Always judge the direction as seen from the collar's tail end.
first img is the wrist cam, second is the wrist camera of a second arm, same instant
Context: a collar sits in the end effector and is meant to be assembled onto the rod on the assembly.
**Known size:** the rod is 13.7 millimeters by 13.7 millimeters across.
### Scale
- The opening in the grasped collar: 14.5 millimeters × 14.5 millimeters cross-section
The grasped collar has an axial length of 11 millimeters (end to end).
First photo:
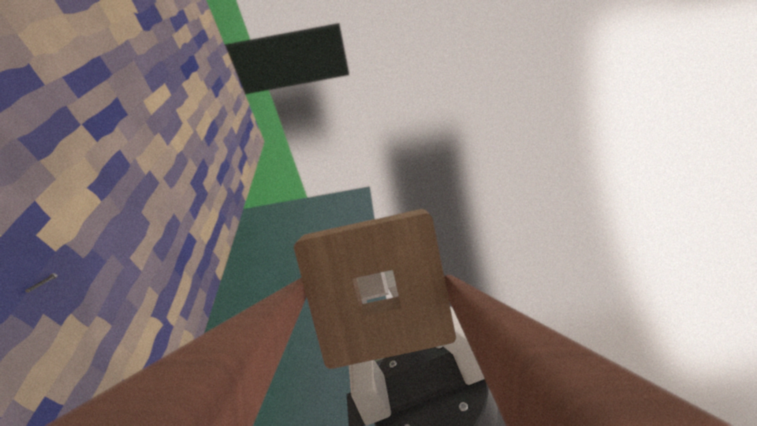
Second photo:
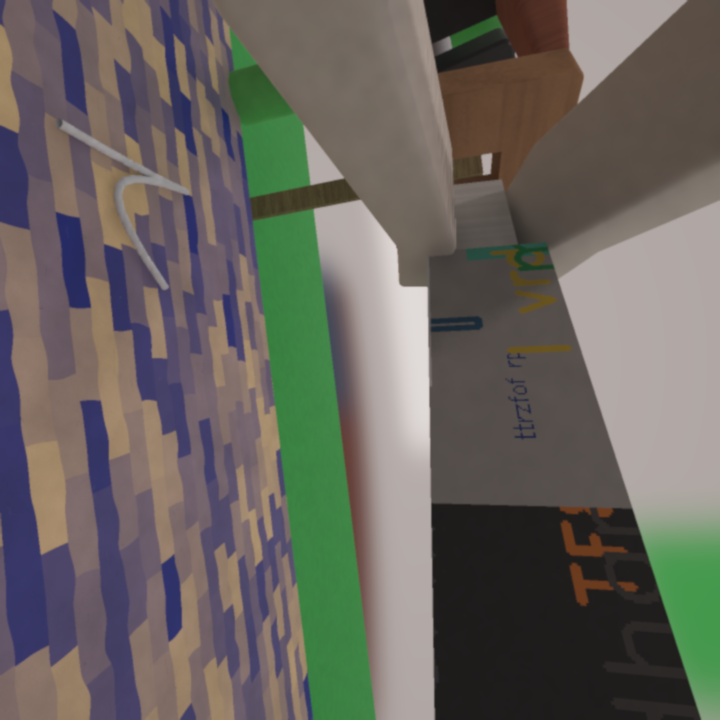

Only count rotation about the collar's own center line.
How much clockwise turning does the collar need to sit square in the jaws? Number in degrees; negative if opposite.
11.6
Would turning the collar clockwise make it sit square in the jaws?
yes
